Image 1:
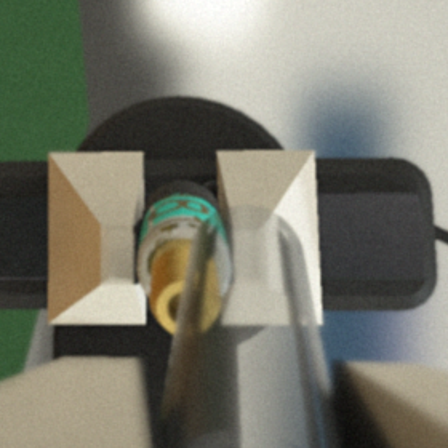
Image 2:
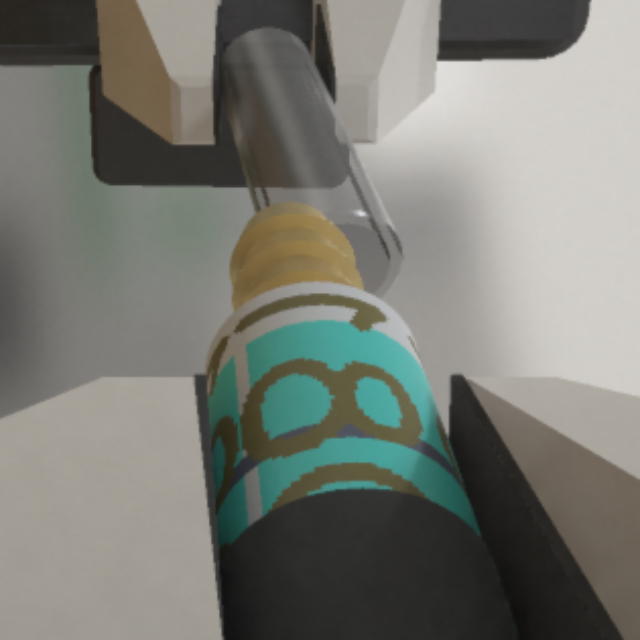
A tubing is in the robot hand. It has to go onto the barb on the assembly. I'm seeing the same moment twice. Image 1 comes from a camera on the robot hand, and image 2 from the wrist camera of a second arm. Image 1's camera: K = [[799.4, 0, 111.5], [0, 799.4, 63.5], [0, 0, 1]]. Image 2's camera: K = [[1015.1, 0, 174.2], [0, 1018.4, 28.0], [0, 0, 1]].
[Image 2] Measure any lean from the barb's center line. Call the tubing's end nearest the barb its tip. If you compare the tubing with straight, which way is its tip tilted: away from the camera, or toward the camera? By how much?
Away from the camera, 4 degrees
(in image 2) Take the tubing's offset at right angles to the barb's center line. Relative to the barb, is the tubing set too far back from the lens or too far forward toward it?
Too far back from the lens, 12.9 mm.
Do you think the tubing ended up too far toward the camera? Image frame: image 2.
No
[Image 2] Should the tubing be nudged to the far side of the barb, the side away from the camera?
No
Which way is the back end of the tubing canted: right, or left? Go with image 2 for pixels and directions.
It's canted left.
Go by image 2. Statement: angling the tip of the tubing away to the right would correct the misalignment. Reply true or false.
false
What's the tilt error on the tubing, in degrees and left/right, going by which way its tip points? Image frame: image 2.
4° right
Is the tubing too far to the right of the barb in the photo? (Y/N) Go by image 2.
Y
